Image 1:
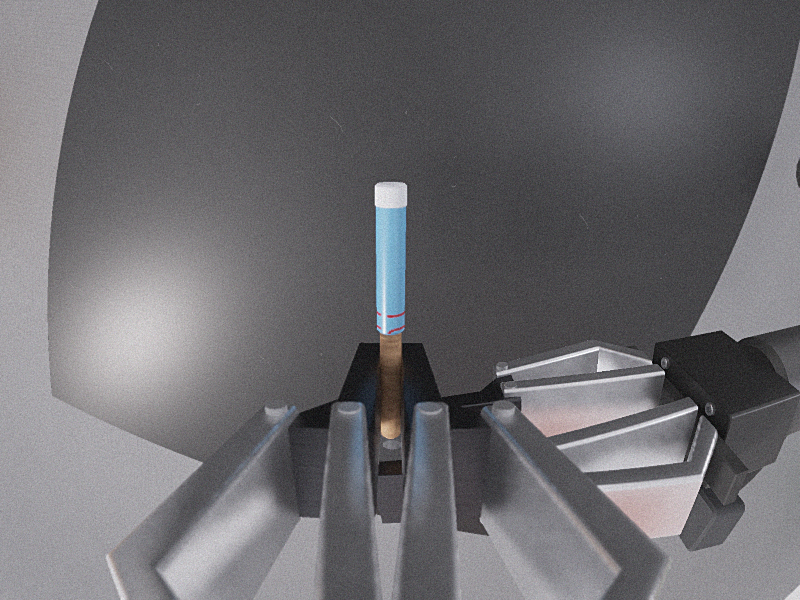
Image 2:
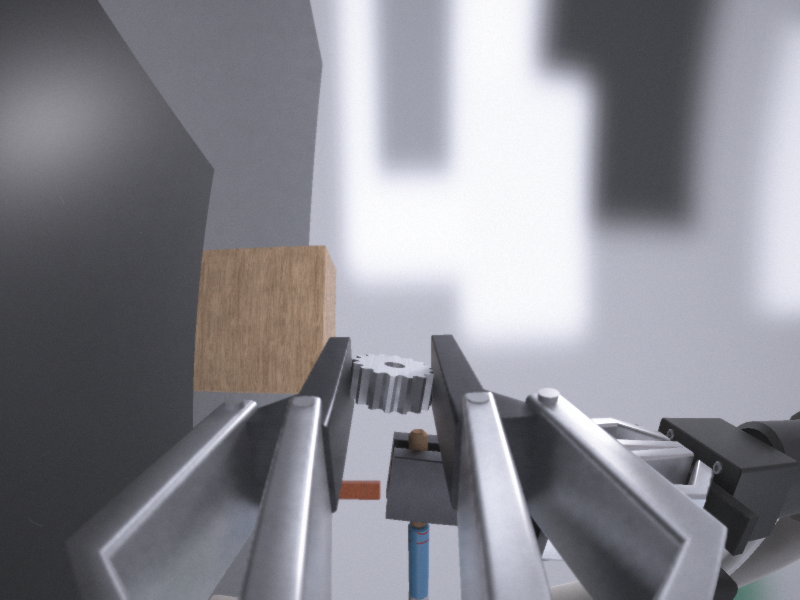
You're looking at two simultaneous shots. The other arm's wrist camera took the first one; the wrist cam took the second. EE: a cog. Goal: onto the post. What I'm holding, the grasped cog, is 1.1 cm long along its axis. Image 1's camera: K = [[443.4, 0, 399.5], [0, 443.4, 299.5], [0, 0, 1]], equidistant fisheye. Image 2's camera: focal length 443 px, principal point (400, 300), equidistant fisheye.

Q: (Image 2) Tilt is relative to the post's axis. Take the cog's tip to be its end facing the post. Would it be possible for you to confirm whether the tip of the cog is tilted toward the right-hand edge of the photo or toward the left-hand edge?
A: It is tilted toward the left-hand edge.
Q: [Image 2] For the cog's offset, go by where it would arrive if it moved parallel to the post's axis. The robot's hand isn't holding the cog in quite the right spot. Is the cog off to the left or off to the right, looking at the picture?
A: It's off to the left.
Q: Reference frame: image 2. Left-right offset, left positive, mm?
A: 8.8 mm
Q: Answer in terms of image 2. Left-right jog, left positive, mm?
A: -8.8 mm
